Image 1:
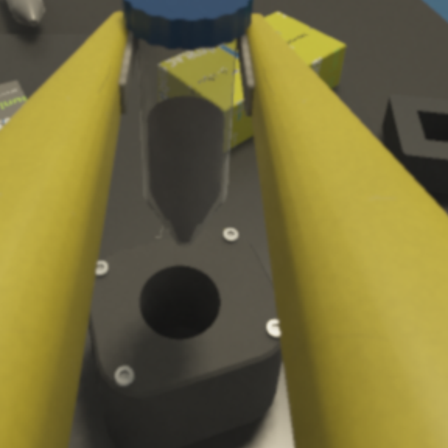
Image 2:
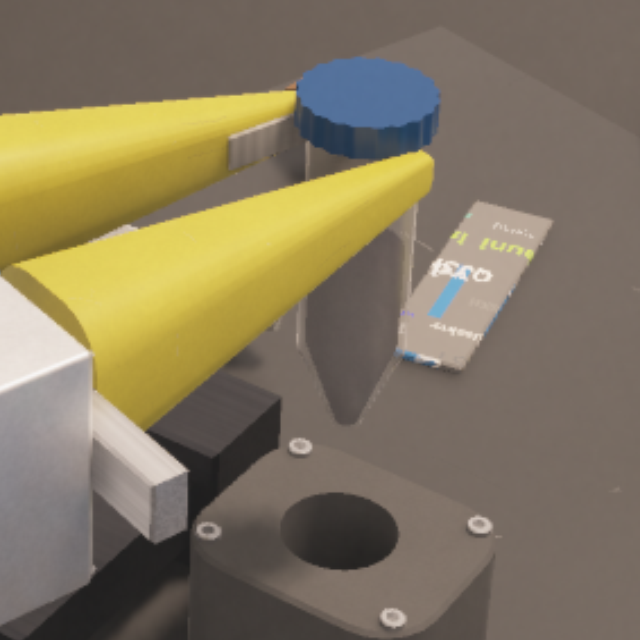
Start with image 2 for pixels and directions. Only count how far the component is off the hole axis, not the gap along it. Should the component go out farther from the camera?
Yes

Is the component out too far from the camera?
No
